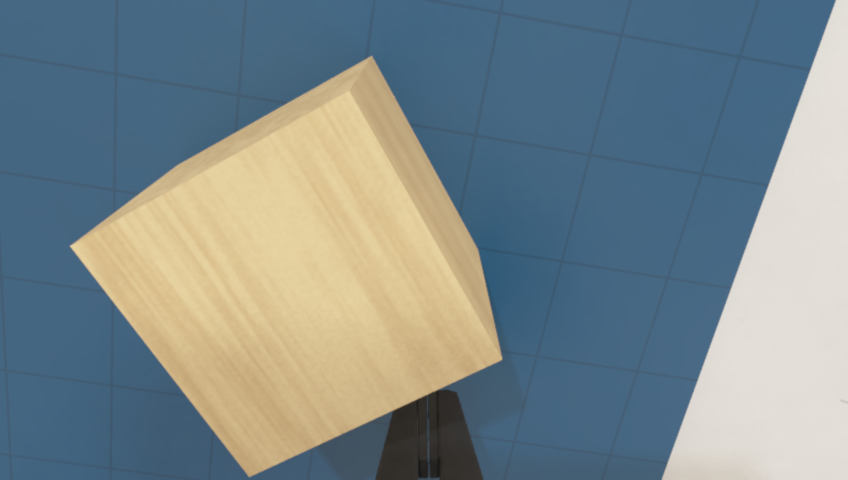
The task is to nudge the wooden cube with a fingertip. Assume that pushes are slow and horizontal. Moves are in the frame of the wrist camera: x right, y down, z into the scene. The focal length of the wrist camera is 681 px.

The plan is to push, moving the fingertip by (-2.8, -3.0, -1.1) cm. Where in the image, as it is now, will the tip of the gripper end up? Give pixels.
(293, 271)

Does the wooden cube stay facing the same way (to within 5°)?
No

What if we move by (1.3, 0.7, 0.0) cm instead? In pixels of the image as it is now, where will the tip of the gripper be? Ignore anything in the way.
(483, 427)

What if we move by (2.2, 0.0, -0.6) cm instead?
(525, 404)
